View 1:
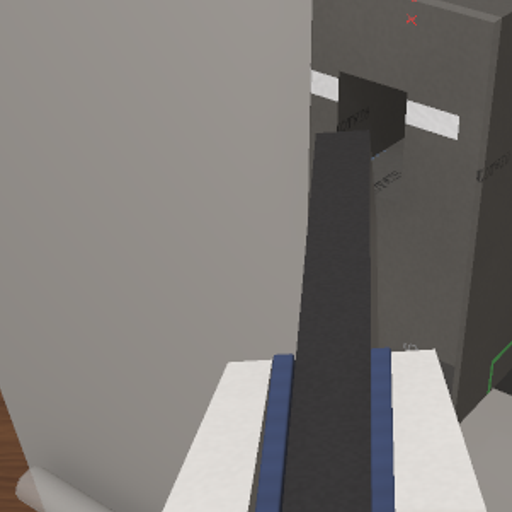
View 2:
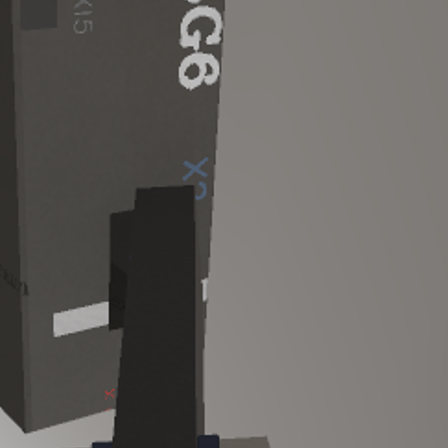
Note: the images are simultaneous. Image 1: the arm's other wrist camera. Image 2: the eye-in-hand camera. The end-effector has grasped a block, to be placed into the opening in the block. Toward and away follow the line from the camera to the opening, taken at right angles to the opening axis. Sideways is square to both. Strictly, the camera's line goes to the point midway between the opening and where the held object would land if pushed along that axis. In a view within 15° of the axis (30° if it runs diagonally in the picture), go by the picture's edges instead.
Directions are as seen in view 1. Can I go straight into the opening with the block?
Not yet. Swing the block's rear end 20° up in the image and 26° away from the camera, pivoting on its tip. Turn it 7° clockwise, as seen from its rear end. Shift the block 2.6 mm up in the image and 5.5 mm toward the camera. Then slide it straight in.
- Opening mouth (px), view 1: [369, 138]
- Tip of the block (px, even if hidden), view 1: [346, 173]
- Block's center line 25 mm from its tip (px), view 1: [344, 253]
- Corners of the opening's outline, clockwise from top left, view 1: [339, 70], [407, 92], [399, 203], [335, 181]
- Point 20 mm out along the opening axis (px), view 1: [291, 185]
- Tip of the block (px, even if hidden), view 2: [170, 232]
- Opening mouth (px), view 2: [145, 266]
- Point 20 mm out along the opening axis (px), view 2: [223, 325]
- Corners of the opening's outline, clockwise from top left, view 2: [110, 213], [183, 200], [178, 314], [108, 331]
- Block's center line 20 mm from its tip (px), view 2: [167, 299]
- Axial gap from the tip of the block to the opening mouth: 2.3 mm
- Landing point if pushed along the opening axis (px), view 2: [161, 226]
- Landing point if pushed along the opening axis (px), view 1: [355, 168]
